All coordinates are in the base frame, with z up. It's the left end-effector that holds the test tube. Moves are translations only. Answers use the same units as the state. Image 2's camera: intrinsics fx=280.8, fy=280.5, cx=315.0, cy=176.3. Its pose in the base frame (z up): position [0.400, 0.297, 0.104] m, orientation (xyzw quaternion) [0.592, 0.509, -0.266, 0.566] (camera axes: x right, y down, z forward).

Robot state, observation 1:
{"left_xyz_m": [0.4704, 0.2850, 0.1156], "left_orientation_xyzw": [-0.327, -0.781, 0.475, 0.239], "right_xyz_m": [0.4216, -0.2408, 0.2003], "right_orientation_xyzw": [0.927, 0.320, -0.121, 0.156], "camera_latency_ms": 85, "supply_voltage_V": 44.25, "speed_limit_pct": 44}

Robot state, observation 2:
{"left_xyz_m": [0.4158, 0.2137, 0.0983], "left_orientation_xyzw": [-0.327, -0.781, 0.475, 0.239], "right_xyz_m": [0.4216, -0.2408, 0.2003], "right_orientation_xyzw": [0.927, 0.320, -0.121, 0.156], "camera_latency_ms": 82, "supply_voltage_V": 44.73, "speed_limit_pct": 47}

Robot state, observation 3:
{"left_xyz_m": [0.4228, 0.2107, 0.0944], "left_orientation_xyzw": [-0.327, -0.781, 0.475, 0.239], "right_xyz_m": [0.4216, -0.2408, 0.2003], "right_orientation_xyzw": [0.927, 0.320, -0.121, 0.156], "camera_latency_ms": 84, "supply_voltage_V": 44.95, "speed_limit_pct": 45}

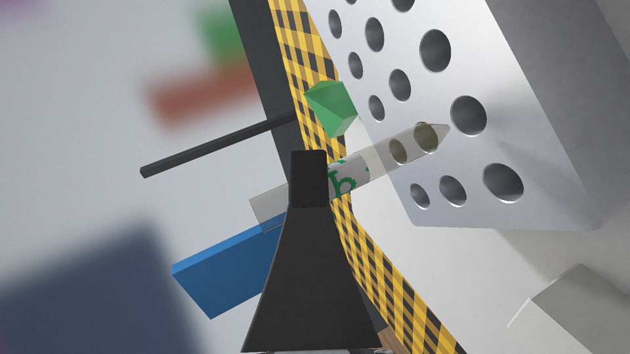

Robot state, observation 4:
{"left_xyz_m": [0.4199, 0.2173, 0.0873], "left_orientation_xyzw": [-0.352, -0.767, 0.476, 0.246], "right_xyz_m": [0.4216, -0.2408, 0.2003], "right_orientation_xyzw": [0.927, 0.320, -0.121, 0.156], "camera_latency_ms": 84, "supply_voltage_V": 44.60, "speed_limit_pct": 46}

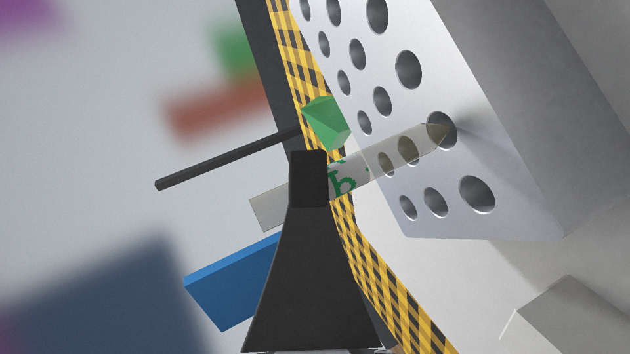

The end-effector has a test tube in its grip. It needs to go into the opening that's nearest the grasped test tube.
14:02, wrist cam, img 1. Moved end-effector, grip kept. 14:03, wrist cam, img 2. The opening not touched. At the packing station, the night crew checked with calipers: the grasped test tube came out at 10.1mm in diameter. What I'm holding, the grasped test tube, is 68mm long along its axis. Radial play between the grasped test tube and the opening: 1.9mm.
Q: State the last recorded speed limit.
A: 46%

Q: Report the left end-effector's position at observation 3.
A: [0.4228, 0.2107, 0.0944]
